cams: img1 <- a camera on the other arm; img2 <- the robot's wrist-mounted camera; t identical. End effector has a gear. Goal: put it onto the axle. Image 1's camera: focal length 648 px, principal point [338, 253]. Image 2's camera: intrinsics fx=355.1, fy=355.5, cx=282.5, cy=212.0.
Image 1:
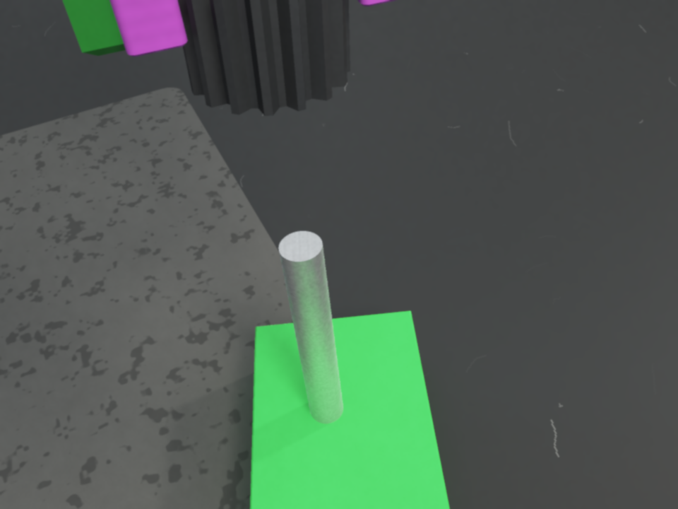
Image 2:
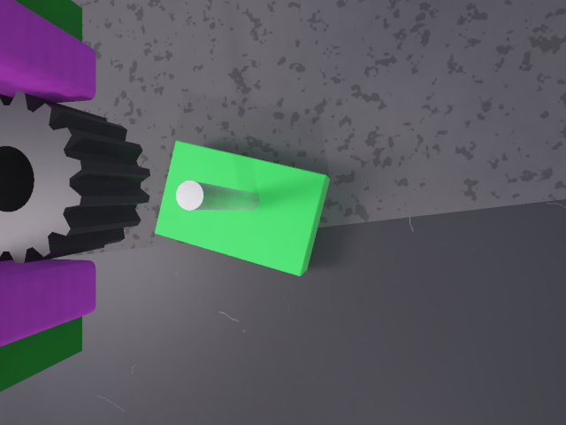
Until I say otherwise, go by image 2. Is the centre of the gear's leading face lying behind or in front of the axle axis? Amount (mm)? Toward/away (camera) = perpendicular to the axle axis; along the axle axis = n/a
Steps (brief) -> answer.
Image 2: leading end at [91, 182], axle at [189, 195]
Image 1: leading end at [270, 74], axle at [300, 246]
Let g be the gap along the axis, d the offset away from image 2's camera, and s the offset downward in image 2
s ≈ -0.5 mm
In image 2 it looks 20.9 mm out along the axis: 0.46 g + 0.89 d = 20.9
In image 1 it looks 31.2 mm out along the axis: 0.73 g - 0.68 d + 0.04 s = 31.2
Solving: g = 43.6 mm, d = 0.9 mm
So: 0.9 mm behind
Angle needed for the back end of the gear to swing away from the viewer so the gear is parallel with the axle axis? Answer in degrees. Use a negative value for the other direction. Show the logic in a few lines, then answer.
Leading end at [91, 182]
10 mm back along its center line: [52, 181]
If it were straight, that would be at [52, 178]
The difference has a component of 0.9 px toward the viewer
At about 4.42 px/mm, that's 0.9 / 4.42 = 0.2 mm
Its back end leans asin(0.2 / 10) = 1° that way, so its leading end points away from the viewer
So: 1
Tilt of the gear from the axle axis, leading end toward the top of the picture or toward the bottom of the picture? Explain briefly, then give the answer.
Leading end at [91, 182]
10 mm back along its center line: [52, 181]
If it were straight, that would be at [52, 178]
The difference has a component of 2.5 px toward the bottom of the picture
At about 5.28 px/mm, that's 2.5 / 5.28 = 0.5 mm
Its back end leans asin(0.5 / 10) = 3° that way, so its leading end points toward the top of the picture
So: up
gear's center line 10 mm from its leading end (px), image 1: [264, 19]
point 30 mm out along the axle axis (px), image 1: [282, 135]
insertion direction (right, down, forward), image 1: [0.07, 0.71, 0.70]
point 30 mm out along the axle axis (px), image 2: [134, 189]
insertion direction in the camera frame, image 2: [0.21, 0.00, 0.98]
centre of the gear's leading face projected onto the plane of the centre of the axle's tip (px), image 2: [187, 193]
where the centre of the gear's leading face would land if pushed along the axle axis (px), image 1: [299, 249]
